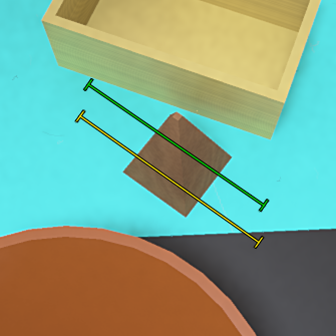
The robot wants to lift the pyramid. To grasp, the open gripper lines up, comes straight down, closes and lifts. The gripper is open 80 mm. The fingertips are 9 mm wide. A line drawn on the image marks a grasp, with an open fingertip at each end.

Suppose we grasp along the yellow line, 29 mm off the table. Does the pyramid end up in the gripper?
No.
